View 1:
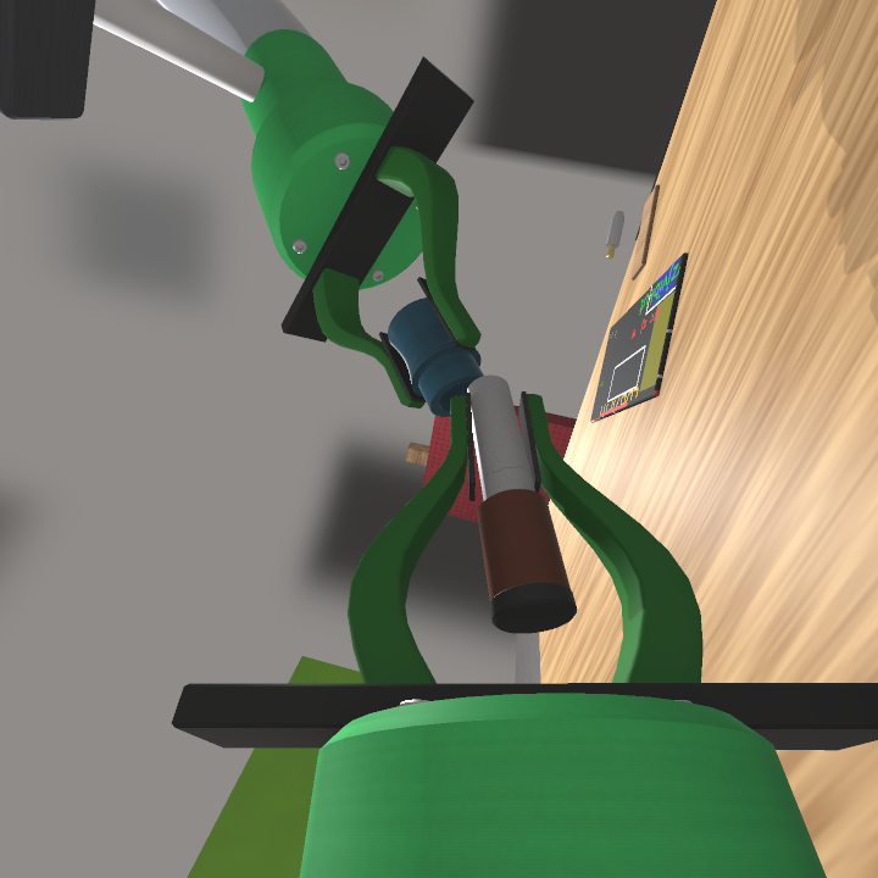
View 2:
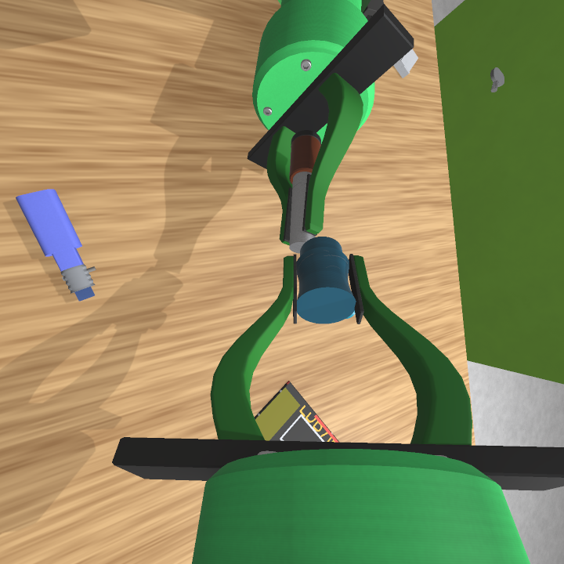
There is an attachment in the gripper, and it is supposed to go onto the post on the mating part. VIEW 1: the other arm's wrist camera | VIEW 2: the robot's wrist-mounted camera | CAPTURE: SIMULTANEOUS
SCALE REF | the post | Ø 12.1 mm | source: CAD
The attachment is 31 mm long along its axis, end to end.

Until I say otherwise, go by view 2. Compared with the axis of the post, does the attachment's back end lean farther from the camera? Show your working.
If it were straight, the attachment would be seen about 64° from end-on
It's seen about 43° from end-on
Its back end leans 64 - 43 = 21° closer to the camera, so its leading end points farther from the camera
So: no
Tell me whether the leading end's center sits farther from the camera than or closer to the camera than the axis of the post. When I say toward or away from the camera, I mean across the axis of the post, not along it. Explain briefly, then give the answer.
View 2: leading end at [320, 252], post at [302, 248]
View 1: leading end at [459, 397], post at [487, 391]
Let g be the gap along the axis, d the offset away from view 2's camera, and s the offset to the right in view 2
s ≈ 8.6 mm
In view 2 it looks 1.7 mm out along the axis: 0.89 g + 0.45 d - 0.02 s = 1.7
In view 1 it looks 0.1 mm out along the axis: 0.69 g - 0.56 d - 0.46 s = 0.1
Solving: g = 3.6 mm, d = -2.9 mm
So: closer
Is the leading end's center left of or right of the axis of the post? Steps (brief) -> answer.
Leading end at [320, 252], post at [302, 248]
Gap along the axis ≈ 3.5 mm
Pushed straight on, it lands at [320, 245]
Its miss has a component of 18.7 px right
Scale that way ≈ 2.18 px/mm
Offset = 18.7 / 2.18 = 8.6 mm
So: right
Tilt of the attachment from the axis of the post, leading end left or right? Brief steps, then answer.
Leading end at [320, 252]
30 mm back along its center line: [325, 305]
If it were straight, that would be at [320, 317]
The difference has a component of 4.1 px right
At about 2.52 px/mm, that's 4.1 / 2.52 = 1.6 mm
Its back end leans asin(1.6 / 30) = 3° that way, so its leading end points left
So: left
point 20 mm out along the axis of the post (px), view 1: [479, 348]
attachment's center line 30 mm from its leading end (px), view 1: [422, 327]
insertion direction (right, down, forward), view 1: [0.07, 0.74, -0.66]
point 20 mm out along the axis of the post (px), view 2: [300, 288]
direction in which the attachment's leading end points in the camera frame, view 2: [0.03, -0.74, 0.67]
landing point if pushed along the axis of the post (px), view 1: [460, 405]
